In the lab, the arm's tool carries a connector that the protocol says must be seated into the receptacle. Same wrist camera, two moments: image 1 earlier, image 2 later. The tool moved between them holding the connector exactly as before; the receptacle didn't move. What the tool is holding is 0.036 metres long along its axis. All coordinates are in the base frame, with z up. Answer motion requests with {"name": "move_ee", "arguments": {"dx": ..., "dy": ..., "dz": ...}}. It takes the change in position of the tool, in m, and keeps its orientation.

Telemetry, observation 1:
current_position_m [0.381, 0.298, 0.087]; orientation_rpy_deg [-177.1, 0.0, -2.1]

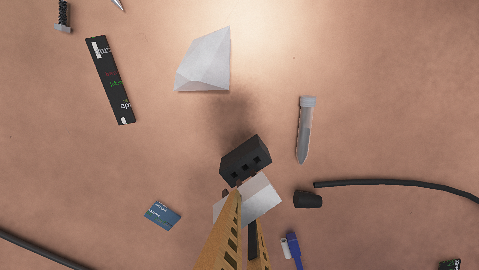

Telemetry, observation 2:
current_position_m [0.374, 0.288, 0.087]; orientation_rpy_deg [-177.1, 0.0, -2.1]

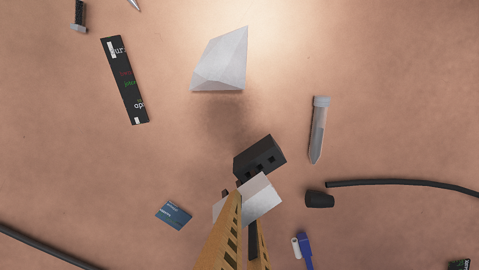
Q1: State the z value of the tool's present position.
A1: 0.087 m

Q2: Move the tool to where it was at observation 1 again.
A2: {"name": "move_ee", "arguments": {"dx": 0.007, "dy": 0.010, "dz": 0.000}}
